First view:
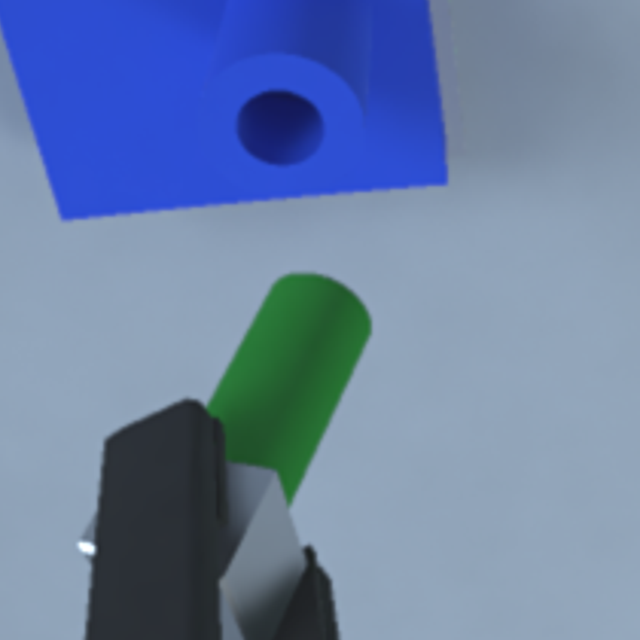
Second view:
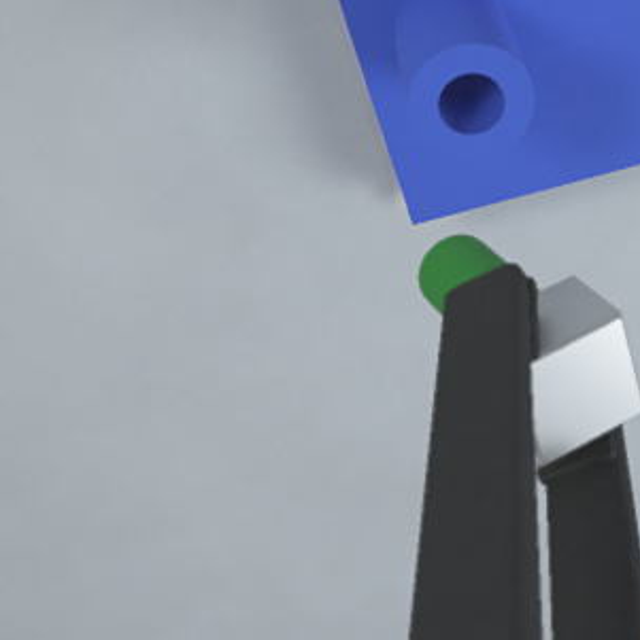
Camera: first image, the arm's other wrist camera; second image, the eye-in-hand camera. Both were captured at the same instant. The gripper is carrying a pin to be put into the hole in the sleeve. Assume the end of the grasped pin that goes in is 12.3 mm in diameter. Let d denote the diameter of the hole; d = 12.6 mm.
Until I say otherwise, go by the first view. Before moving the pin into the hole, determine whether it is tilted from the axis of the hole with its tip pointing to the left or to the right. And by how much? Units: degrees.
Right, 15.5 degrees
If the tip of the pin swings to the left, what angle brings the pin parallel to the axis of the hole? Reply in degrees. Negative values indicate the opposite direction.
15.5
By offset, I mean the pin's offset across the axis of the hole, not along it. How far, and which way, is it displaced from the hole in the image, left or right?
8.3 mm right
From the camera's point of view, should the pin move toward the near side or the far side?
Toward the far side.
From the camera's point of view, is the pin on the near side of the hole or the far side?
The near side.
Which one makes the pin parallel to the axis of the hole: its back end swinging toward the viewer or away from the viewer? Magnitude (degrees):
Toward, 11.1 degrees
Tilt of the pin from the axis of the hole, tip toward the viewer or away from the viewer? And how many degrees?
Toward, 11.1 degrees
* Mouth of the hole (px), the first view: (280, 128)
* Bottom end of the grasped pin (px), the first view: (323, 306)
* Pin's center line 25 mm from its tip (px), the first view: (235, 479)
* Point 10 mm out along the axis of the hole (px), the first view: (273, 166)
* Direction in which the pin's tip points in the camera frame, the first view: [0.38, -0.74, 0.55]
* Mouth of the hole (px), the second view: (471, 104)
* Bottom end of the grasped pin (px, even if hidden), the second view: (453, 269)
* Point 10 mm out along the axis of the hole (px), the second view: (478, 128)
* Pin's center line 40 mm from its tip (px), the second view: (578, 387)
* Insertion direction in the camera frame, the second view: [-0.19, -0.56, 0.80]
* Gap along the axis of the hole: 46.5 mm
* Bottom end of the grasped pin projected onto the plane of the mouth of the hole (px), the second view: (426, 134)
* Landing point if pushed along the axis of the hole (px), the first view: (344, 99)
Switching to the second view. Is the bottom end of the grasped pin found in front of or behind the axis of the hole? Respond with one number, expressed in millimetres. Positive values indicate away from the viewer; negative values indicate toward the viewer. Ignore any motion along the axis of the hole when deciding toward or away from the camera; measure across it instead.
3.9
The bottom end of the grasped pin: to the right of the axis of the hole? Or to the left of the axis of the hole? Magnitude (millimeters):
Left, 9.5 mm
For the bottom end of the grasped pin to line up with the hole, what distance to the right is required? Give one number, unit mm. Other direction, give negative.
9.5
